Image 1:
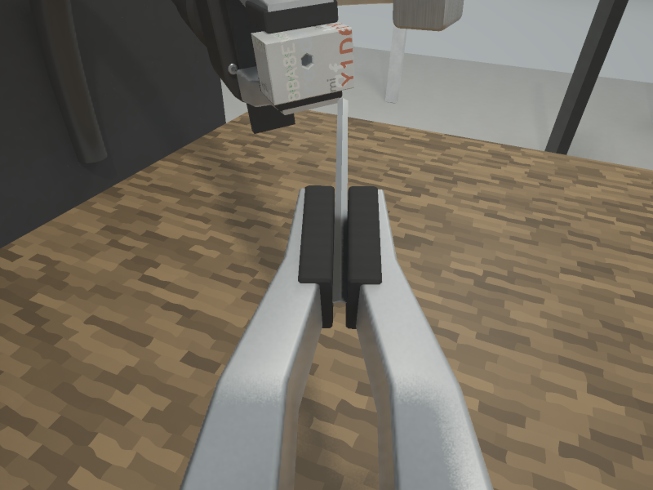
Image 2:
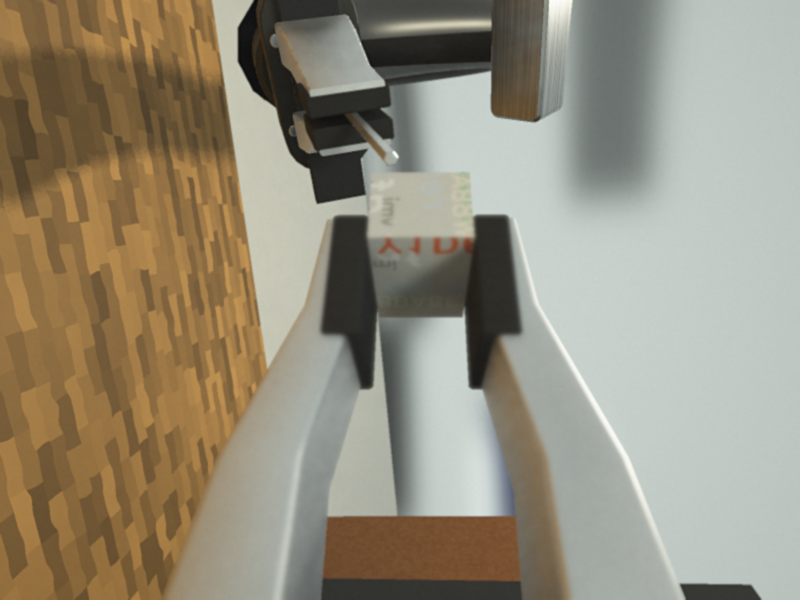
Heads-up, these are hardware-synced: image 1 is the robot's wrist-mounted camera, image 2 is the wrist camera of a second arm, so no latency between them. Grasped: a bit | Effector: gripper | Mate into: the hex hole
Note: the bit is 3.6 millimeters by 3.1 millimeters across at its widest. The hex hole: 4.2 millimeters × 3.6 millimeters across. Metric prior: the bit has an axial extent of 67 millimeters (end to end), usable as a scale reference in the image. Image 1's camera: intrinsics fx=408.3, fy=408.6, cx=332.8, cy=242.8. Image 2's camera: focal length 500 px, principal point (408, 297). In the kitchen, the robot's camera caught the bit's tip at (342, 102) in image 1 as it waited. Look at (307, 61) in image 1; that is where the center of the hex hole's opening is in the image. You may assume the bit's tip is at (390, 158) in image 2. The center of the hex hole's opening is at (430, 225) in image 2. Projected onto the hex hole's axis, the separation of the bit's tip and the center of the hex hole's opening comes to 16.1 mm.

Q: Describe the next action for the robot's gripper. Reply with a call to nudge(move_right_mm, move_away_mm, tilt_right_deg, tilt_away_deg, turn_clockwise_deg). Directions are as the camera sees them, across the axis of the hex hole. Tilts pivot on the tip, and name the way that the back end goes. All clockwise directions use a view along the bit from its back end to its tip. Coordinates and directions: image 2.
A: nudge(9.1, 4.1, 17, -27, 0)
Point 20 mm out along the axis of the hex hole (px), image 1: (332, 78)
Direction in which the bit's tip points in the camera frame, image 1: [0.02, -0.84, 0.54]
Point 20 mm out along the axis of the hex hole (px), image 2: (429, 160)
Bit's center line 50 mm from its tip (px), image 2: (350, 113)
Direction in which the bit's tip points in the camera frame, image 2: [0.28, 0.51, -0.81]
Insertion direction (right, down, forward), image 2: [-0.01, 0.85, -0.52]
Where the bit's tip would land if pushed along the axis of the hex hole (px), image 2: (388, 212)
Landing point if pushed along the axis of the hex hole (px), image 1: (322, 87)
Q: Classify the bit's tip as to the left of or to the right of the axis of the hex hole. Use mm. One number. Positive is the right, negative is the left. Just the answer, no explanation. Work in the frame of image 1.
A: 5
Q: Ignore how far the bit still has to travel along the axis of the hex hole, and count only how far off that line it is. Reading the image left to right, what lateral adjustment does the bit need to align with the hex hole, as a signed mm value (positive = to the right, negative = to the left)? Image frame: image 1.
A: -5 mm
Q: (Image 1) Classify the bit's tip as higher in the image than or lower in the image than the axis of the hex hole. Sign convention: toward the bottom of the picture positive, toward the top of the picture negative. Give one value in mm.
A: 9
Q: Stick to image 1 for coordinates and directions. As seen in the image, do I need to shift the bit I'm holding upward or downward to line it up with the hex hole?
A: upward
